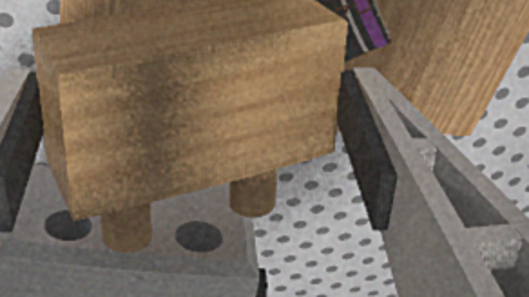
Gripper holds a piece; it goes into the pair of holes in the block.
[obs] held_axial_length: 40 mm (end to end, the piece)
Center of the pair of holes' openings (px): [133, 231]
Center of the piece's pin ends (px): [191, 222]
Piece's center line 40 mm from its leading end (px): [190, 24]
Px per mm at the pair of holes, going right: 5.3
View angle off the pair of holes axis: 49.4 deg
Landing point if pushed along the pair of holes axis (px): [188, 243]
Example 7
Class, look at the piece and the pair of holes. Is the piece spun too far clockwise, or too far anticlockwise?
anticlockwise
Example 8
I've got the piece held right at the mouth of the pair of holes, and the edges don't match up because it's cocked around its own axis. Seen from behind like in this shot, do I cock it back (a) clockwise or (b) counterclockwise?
a
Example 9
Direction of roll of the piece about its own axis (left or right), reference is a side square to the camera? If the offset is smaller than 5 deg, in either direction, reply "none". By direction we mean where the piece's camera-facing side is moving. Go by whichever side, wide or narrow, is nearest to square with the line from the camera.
Right
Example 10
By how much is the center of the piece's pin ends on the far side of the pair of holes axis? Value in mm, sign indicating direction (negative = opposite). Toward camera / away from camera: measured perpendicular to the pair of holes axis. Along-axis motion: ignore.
-2
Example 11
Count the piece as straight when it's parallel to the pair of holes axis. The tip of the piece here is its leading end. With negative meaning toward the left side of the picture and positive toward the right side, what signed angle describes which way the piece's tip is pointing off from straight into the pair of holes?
+5.5°
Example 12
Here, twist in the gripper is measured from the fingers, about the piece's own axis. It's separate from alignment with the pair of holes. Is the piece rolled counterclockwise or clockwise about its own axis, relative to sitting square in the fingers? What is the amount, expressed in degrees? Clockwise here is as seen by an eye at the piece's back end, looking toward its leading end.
Counterclockwise, 23.0 deg
